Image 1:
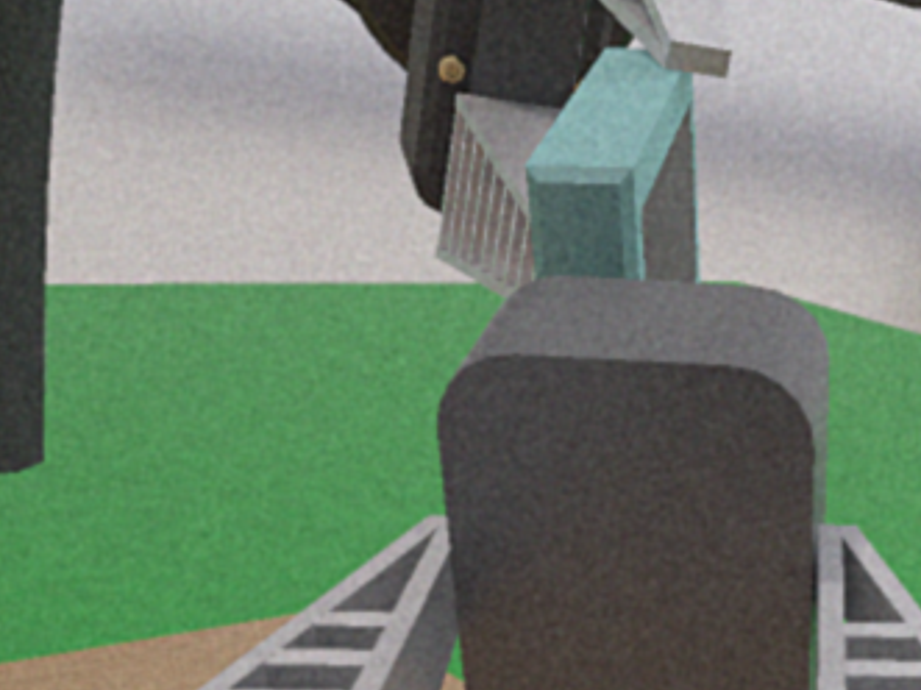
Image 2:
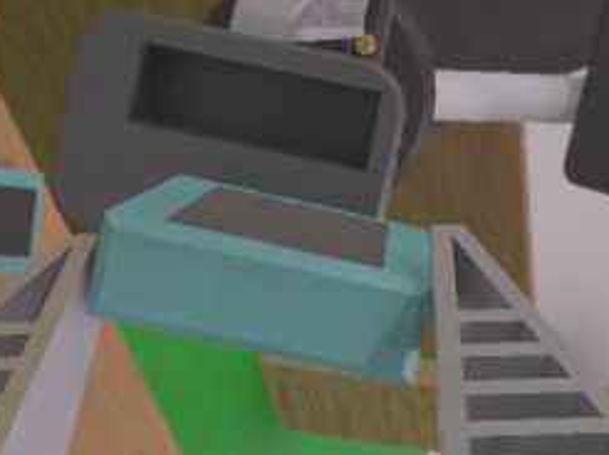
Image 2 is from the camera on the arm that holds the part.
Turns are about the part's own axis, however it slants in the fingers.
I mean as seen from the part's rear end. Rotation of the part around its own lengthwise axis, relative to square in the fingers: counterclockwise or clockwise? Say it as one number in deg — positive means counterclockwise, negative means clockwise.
-14.2

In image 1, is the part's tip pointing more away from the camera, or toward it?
toward
